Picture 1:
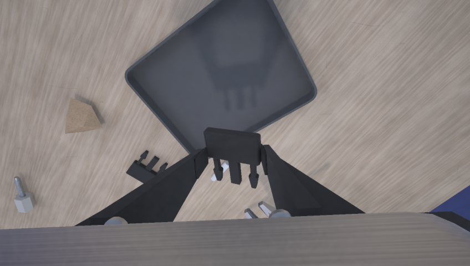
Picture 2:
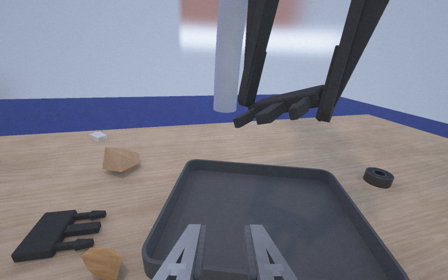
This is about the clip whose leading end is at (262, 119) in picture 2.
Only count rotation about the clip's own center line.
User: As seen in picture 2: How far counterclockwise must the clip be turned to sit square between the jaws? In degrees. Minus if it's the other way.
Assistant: -20

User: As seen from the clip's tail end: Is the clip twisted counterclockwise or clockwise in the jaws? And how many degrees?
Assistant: Clockwise, 20°

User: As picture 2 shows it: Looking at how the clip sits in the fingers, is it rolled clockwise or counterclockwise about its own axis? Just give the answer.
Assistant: Counterclockwise
